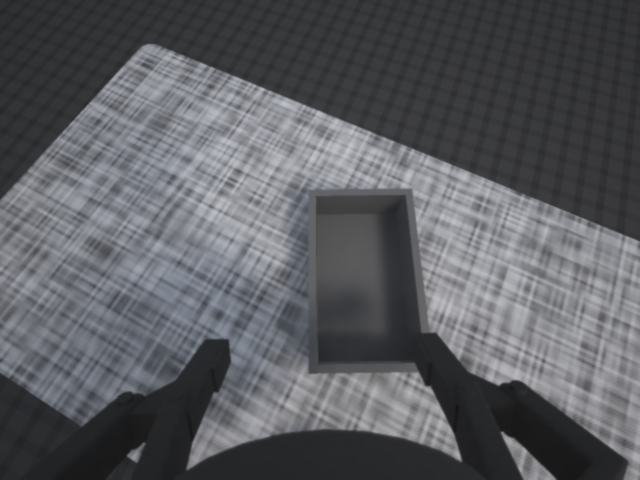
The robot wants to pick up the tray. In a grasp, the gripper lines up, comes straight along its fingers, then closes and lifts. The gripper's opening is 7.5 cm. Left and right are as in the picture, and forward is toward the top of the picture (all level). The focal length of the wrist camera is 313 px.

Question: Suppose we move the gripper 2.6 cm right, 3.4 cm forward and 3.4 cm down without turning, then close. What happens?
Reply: It's held firmly, and lifts cleanly.

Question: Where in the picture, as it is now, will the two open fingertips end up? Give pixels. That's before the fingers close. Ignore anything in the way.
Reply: (300, 283) and (436, 279)
